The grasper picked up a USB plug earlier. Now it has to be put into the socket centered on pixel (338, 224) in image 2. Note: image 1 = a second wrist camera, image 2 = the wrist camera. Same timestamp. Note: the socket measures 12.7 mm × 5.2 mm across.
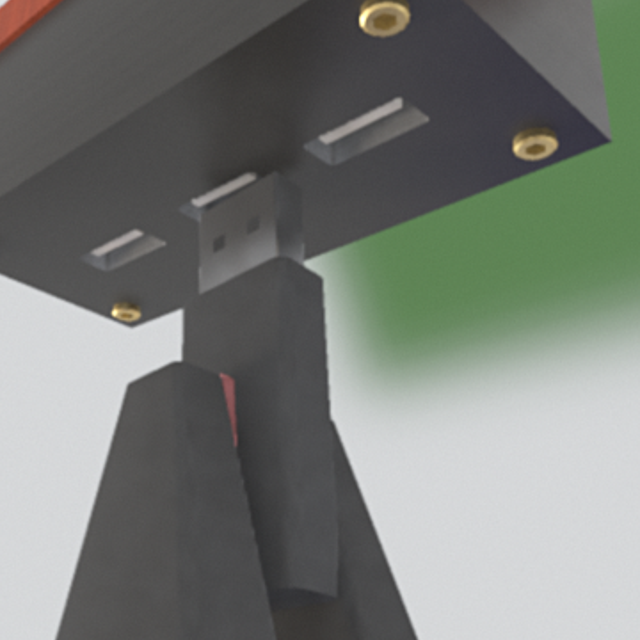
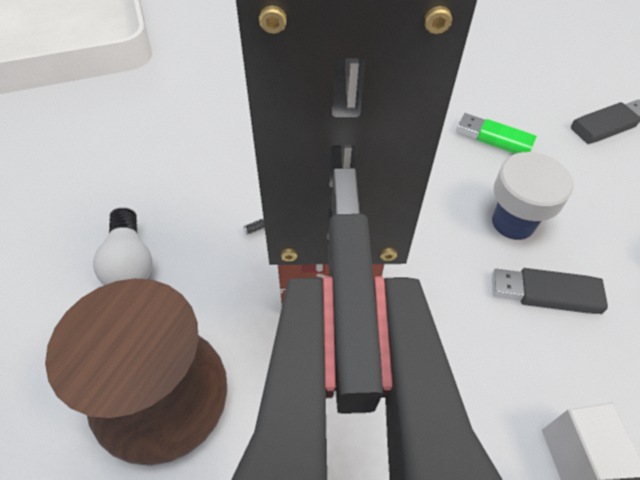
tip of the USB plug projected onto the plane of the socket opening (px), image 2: (342, 179)
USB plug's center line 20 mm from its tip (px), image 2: (349, 269)
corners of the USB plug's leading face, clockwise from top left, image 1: (199, 214), (275, 169), (302, 186), (225, 229)
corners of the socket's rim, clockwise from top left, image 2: (328, 208), (351, 208), (348, 240), (327, 240)
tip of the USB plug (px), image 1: (249, 200)
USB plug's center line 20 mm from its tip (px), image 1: (251, 356)
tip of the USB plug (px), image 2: (343, 185)
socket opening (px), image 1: (364, 133)
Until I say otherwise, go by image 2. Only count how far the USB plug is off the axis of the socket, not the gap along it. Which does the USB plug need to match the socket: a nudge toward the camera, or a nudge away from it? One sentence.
It needs a nudge away from the camera.
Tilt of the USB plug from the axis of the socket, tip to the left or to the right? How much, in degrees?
1° left
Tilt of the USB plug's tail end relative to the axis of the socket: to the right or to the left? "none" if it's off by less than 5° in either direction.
none
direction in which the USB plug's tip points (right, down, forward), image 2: [-0.04, -0.86, 0.50]
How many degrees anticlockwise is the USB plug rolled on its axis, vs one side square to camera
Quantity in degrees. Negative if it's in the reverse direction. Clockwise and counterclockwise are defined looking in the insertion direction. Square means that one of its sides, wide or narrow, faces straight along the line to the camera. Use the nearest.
-5
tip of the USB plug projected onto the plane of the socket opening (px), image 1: (249, 187)
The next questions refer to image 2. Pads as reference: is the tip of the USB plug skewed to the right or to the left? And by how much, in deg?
1° left
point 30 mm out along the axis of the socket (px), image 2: (343, 340)
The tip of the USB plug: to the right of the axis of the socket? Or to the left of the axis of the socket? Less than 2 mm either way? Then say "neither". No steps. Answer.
neither
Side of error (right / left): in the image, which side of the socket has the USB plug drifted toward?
Right
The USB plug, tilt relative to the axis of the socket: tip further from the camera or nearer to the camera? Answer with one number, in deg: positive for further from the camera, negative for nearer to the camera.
-5
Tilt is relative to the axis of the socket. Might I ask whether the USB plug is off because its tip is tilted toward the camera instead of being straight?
Yes
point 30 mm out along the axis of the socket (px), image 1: (369, 407)
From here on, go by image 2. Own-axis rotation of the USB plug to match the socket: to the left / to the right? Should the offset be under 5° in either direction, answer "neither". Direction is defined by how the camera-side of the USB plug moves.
neither
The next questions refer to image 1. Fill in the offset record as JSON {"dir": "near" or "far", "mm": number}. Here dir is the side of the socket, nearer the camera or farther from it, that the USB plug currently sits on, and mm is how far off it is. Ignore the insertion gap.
{"dir": "far", "mm": 10.4}
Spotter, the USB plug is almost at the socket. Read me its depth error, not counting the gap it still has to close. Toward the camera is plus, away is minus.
-10.4 mm
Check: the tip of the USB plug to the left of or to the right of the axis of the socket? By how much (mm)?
12.4 mm left
